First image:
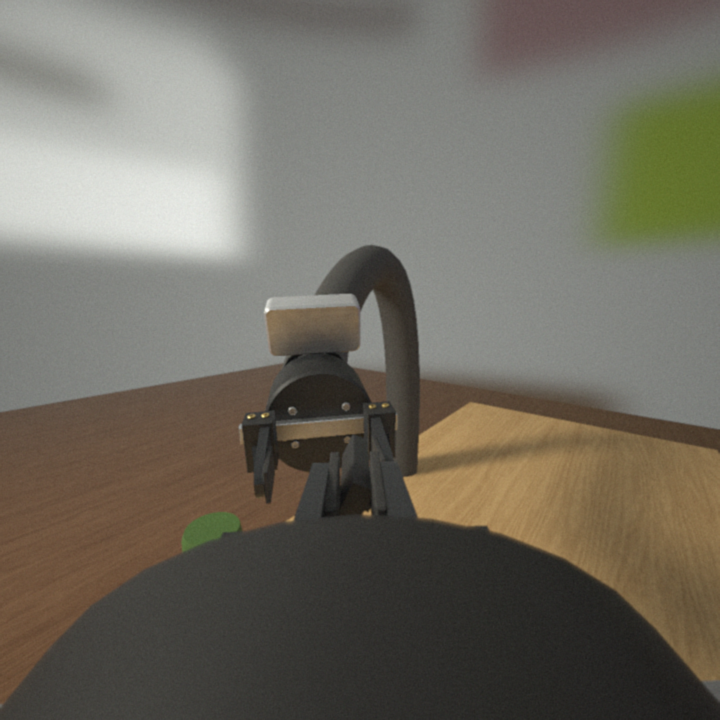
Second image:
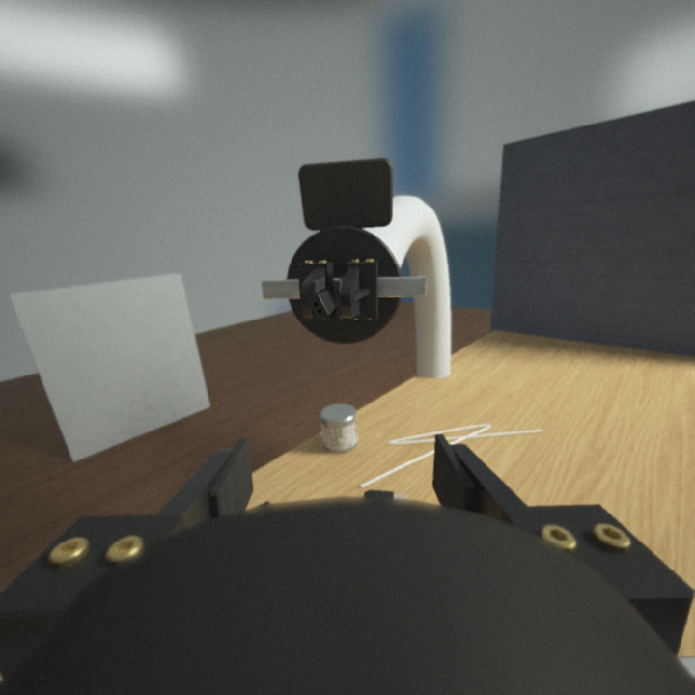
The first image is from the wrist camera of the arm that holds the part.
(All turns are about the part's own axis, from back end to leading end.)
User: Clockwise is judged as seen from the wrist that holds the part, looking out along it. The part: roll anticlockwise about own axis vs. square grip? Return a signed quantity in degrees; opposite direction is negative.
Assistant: -26
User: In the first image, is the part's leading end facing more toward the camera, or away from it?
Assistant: Away
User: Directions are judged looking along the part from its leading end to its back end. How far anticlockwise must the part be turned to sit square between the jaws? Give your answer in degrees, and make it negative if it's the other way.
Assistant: -26
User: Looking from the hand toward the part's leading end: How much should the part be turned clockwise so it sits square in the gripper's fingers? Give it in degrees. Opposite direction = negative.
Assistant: -26
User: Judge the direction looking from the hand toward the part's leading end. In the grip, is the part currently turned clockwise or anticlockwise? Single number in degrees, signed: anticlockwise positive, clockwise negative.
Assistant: -26
